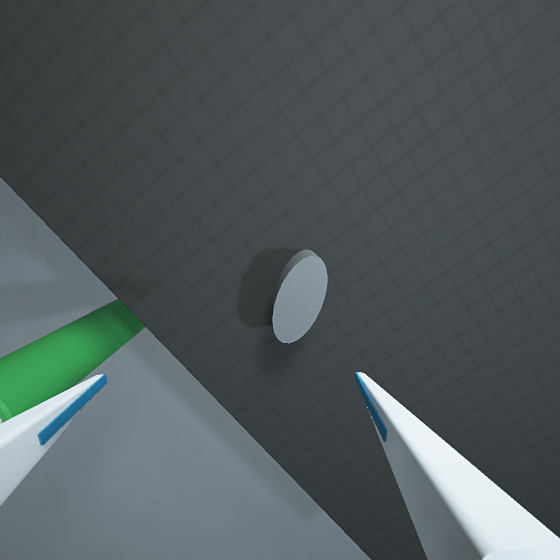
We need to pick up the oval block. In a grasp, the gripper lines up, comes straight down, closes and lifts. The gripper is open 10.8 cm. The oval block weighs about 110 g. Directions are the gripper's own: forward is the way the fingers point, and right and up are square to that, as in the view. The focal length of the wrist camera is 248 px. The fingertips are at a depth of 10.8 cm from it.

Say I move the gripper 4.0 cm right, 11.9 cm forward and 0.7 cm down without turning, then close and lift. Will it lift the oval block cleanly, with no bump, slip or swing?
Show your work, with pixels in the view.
Open fingertips: (239, 302) and (358, 301)
Their height above the table: 4.0 cm
Way in: clear.
The fingers overlap it by 0.4 cm from their tips.
Width at the pads: 4.4 cm
Once gripped, the pads press on it about 15° from head-on.
Weight: about 110 g
Center of mass: (297, 294), 0.2 cm horizontally from the middle of where it's gripped
The pads can hold that.
Answer: Yes
